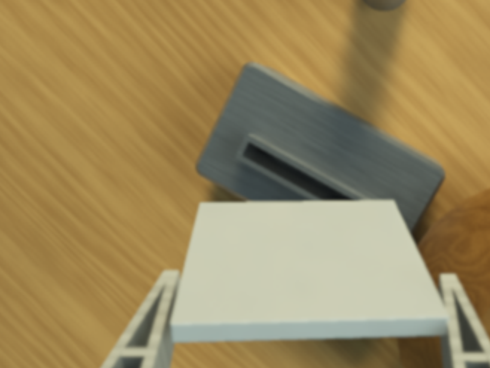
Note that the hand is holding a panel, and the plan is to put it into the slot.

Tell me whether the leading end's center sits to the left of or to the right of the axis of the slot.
Right
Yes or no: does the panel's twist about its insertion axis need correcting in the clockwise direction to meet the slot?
Yes
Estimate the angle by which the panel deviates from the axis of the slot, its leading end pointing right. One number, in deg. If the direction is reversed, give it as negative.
-10
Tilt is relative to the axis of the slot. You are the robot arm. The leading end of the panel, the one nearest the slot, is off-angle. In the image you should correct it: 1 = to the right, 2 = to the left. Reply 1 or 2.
1
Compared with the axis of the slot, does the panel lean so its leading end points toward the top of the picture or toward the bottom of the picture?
Up
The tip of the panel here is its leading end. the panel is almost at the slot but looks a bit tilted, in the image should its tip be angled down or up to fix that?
its tip should be angled down.
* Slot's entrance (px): [315, 187]
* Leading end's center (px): [297, 208]
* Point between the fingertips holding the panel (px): [309, 284]
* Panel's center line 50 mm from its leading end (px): [308, 300]
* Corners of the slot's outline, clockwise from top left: [248, 141], [388, 219], [380, 232], [241, 155]
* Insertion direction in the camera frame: [0.09, -0.23, 0.97]
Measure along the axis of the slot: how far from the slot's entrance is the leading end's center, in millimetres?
Hard to tell when looking along the axis: roughly 40 to 63 mm. A side view would settle it.
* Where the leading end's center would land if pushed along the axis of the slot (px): [319, 189]
